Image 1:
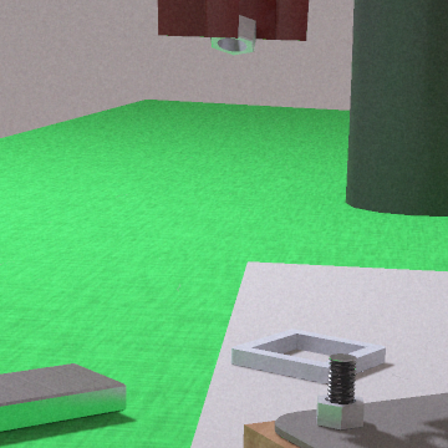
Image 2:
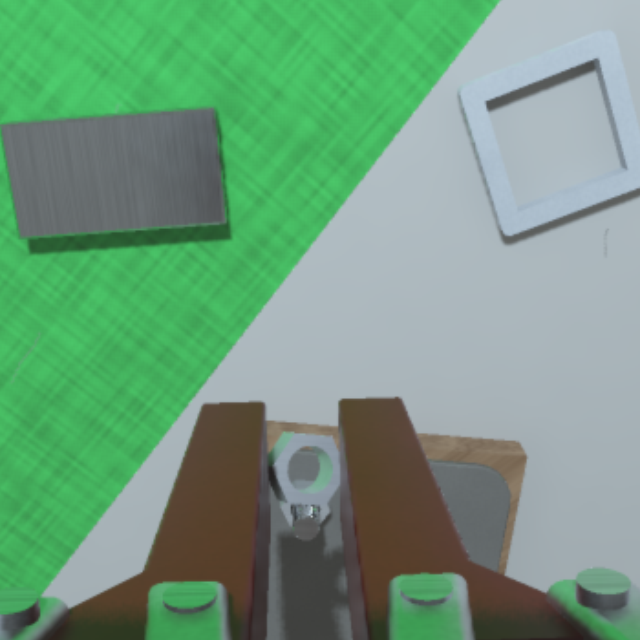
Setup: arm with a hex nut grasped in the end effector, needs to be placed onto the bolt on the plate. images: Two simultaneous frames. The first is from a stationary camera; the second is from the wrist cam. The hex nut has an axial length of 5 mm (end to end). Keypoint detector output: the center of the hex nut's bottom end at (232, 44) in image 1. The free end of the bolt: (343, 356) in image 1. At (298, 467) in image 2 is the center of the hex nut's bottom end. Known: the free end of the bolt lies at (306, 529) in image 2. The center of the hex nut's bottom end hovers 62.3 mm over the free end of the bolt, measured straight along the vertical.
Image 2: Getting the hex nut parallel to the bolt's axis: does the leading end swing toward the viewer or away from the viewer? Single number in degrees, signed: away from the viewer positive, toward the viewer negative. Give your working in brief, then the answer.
Leading end at (298, 467)
10 mm back along its center line: (322, 472)
If it were straight, that would be at (298, 498)
The difference has a component of 21.2 px toward the viewer
At about 6.79 px/mm, that's 21.2 / 6.79 = 3.1 mm
Its rear end leans asin(3.1 / 10) = 18° that way, so its leading end points away from the viewer
So: -18

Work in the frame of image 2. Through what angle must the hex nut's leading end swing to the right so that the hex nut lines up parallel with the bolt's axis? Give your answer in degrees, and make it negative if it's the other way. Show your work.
Leading end at (298, 467)
10 mm back along its center line: (322, 472)
If it were straight, that would be at (298, 498)
The difference has a component of 24.9 px to the right
At about 7.5 px/mm, that's 24.9 / 7.5 = 3.3 mm
Its rear end leans asin(3.3 / 10) = 19° that way, so its leading end points to the left
So: 19

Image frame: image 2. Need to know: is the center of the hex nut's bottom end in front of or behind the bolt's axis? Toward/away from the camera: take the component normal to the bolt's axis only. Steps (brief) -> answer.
Image 2: leading end at (298, 467), bolt at (306, 529)
Image 1: leading end at (232, 44), bolt at (343, 356)
Let g be the gap along the axis, d the offset away from image 2's camera, and s the offset to the right in image 2
s ≈ -1.1 mm
In image 2 it looks -8.8 mm out along the axis: 0.47 g + 0.89 d = -8.8
In image 1 it looks 68.1 mm out along the axis: 0.97 g - 0.18 d + 0.16 s = 68.1
Solving: g = 62.4 mm, d = -42.9 mm
So: In front
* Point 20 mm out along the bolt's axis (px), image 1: (348, 262)
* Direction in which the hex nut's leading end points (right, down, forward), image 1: [-0.11, 0.96, -0.27]
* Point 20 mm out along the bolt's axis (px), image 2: (307, 577)
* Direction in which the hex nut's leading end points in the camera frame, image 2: [-0.34, -0.03, 0.94]
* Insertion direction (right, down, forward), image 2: [-0.02, -0.37, 0.93]
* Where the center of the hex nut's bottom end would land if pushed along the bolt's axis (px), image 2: (295, 337)
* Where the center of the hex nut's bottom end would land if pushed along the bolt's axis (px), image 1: (222, 317)

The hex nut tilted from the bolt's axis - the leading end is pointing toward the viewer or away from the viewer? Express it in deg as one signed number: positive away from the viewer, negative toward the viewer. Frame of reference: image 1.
-27
